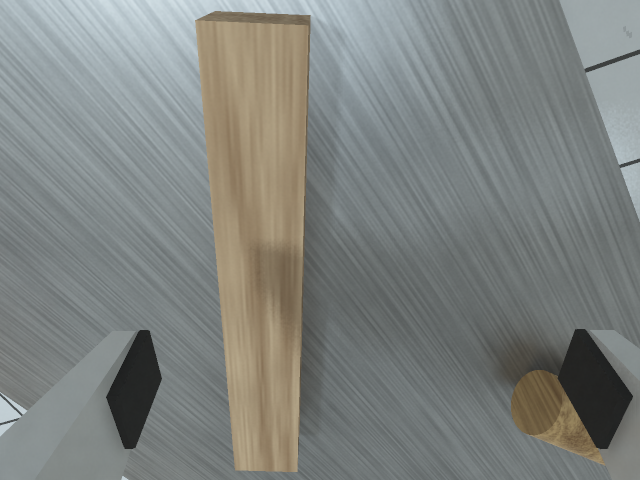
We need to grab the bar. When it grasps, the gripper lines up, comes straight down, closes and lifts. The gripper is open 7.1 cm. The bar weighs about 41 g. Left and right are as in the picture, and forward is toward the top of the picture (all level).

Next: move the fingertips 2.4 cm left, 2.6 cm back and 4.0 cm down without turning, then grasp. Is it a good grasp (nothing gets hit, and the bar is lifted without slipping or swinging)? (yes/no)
no

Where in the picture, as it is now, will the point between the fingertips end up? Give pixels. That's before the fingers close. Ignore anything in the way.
(257, 315)

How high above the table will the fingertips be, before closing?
2.3 cm
